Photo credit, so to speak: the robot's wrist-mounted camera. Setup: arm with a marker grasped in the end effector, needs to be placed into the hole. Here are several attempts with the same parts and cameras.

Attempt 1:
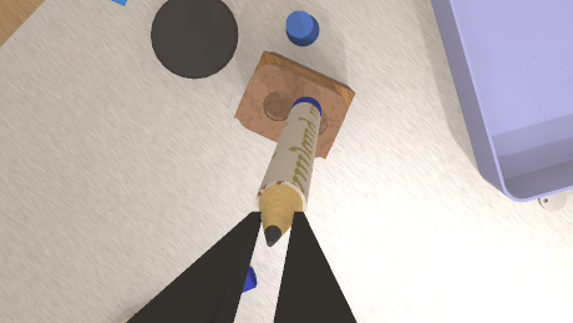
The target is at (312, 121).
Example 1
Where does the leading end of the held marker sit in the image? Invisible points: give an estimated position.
(306, 110)
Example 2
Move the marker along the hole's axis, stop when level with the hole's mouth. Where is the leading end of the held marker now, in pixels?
(307, 107)

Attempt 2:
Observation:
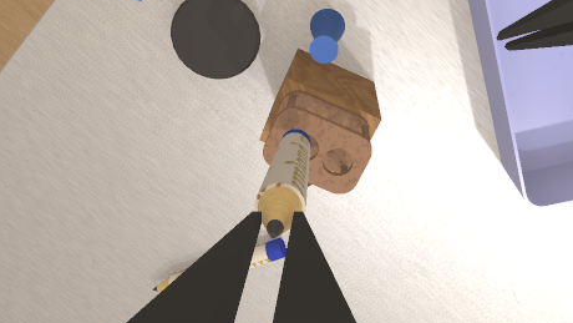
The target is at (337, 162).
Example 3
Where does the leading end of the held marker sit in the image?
(295, 143)
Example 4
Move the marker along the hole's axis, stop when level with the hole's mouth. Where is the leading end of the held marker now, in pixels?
(297, 134)

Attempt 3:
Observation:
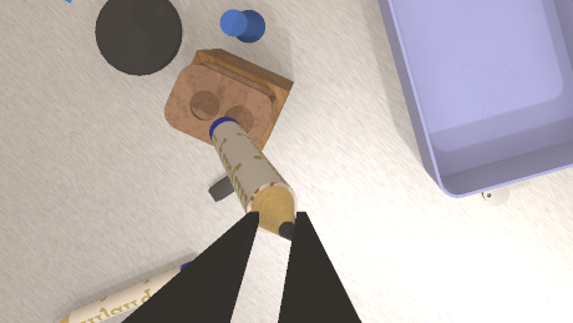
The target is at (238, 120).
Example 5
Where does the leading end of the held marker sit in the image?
(224, 131)
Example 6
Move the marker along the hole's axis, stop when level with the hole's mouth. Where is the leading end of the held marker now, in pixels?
(232, 124)

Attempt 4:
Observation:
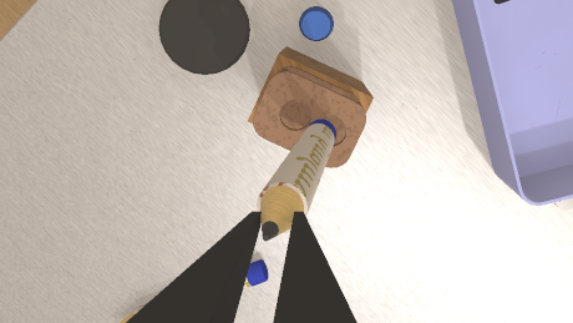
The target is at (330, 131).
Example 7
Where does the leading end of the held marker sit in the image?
(321, 133)
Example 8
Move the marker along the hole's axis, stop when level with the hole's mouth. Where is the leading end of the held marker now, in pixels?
(321, 131)

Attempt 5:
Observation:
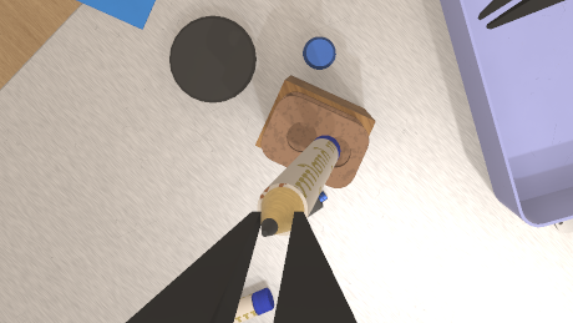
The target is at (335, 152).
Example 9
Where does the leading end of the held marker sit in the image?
(325, 150)
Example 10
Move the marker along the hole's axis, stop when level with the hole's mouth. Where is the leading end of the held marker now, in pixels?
(325, 143)

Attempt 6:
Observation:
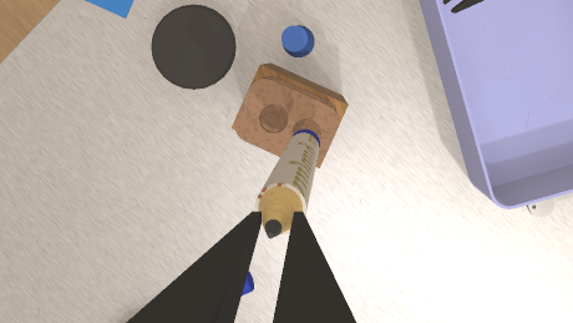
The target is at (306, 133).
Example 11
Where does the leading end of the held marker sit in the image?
(305, 143)
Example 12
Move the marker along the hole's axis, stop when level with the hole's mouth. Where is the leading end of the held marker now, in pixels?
(306, 135)

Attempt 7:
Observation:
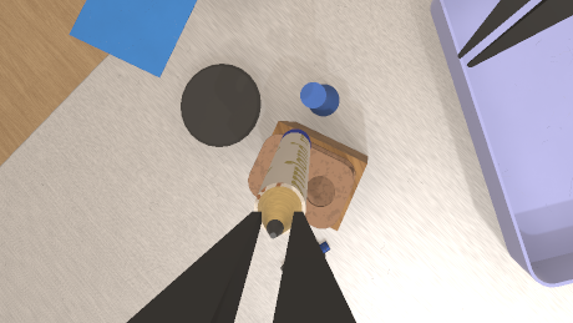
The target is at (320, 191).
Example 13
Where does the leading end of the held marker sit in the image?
(295, 143)
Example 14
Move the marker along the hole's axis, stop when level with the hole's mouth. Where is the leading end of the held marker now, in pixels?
(302, 141)

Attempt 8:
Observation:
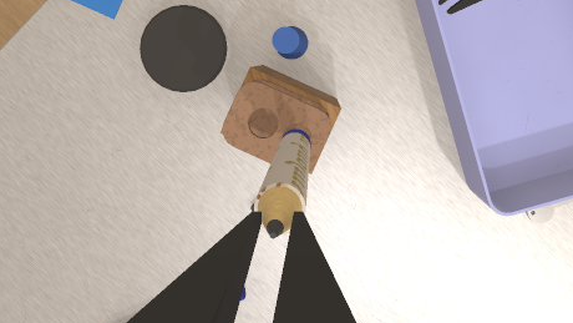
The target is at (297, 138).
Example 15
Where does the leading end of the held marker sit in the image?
(295, 143)
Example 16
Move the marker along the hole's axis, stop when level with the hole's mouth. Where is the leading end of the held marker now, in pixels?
(297, 138)
